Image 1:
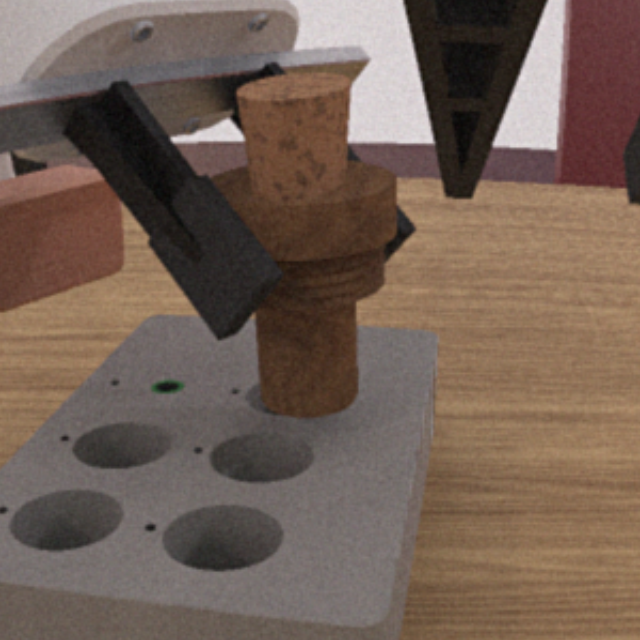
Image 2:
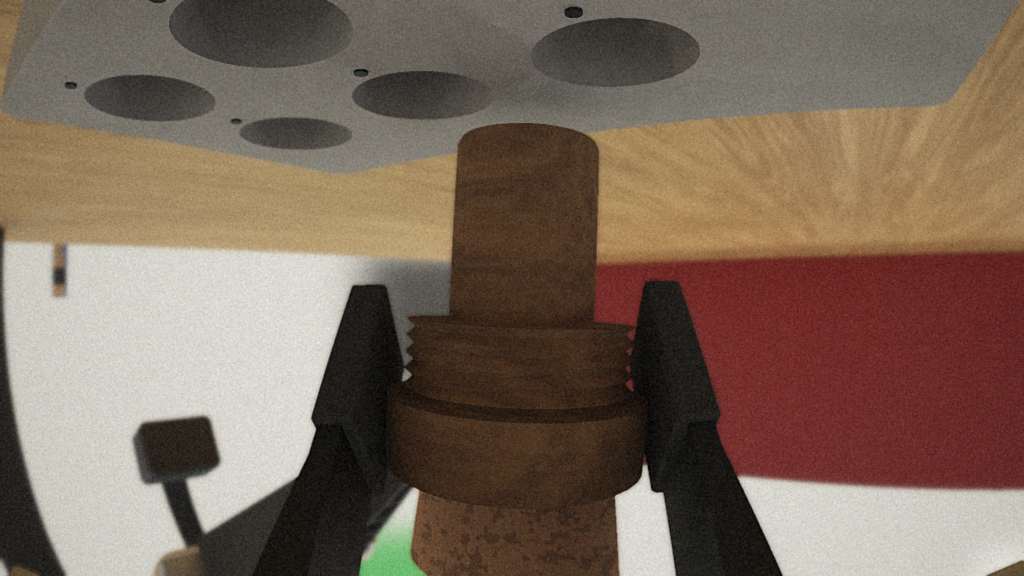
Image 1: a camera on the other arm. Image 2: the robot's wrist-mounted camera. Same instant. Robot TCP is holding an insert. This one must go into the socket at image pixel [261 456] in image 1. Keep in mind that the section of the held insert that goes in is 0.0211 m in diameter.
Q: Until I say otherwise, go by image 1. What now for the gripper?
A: Tilt the insert's tail end 2° right and 2° away from the camera, pivoting on its tip. Move the insert 10 mm left and 12 mm towards the camera. Then slide it straight in.
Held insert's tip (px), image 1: (309, 396)
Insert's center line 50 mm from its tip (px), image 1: (298, 167)
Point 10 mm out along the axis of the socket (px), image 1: (260, 412)
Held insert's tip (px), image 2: (528, 143)
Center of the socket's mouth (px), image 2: (423, 98)
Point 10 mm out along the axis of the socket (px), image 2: (421, 160)
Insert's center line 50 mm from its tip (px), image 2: (513, 476)
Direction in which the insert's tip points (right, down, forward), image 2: [0.04, -1.00, 0.01]
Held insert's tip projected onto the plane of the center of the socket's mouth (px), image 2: (527, 94)
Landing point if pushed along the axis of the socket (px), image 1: (309, 429)
